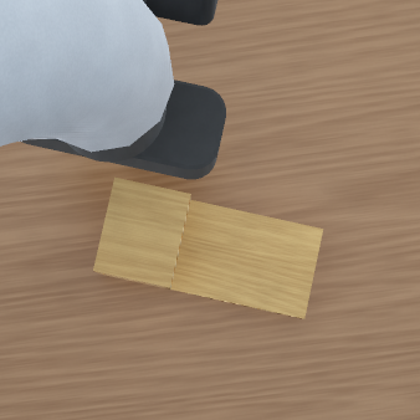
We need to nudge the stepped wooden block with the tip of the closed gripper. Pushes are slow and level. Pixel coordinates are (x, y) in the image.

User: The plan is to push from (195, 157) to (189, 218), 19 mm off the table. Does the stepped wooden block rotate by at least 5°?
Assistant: No

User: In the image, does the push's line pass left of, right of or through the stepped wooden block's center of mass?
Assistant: Through it

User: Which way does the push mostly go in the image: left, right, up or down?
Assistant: down
